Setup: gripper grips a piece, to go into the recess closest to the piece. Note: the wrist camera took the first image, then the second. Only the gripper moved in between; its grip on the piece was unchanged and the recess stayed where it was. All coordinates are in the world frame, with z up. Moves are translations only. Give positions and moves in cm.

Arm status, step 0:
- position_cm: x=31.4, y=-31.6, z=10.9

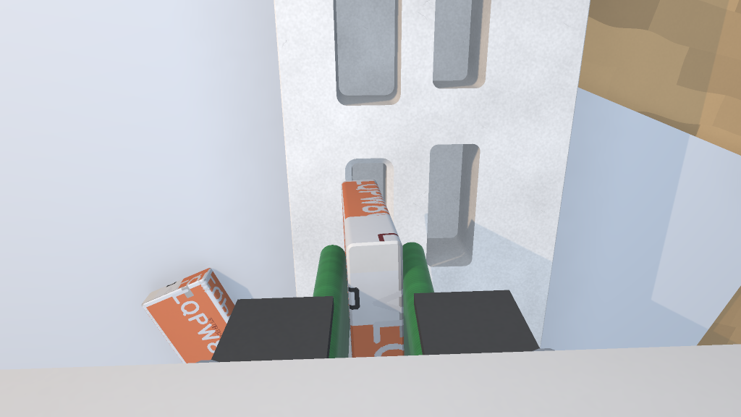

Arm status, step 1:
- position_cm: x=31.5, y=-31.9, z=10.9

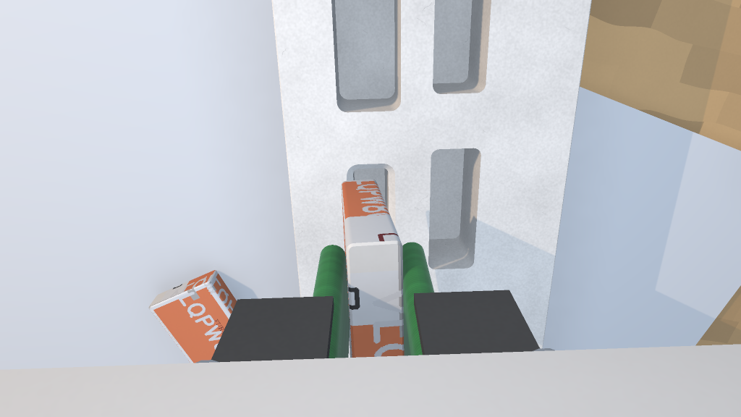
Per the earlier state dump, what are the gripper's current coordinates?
x=31.5, y=-31.9, z=10.9
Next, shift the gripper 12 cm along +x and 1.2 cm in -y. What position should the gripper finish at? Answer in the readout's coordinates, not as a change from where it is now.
x=43.5, y=-33.1, z=10.9
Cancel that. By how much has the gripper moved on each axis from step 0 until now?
x=0.1, y=-0.3, z=0.0
